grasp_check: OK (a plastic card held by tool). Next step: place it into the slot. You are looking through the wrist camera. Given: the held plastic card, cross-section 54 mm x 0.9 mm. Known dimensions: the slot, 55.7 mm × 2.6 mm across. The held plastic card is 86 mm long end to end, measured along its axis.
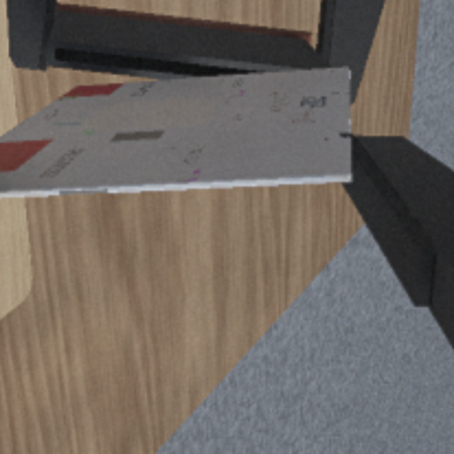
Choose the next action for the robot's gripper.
Swing the plastic card's rear end 13° right and 4° down in the image, pivoting on its tip. Roll it 13° clockwise, as seen from its rear end. Move the plastic card 3 mm left. Then push it straight in.

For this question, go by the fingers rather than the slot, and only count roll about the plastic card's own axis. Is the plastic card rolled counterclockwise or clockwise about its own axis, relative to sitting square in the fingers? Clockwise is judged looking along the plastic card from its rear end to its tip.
counterclockwise
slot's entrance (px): (191, 69)
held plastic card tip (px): (209, 78)
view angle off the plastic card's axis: 11°
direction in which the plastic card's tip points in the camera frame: [0.21, -0.12, 0.97]

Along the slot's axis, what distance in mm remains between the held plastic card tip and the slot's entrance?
Unclear when looking along the axis: roughly 0 to 12 mm. A look from the side would settle it.
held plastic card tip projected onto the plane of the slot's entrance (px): (206, 72)
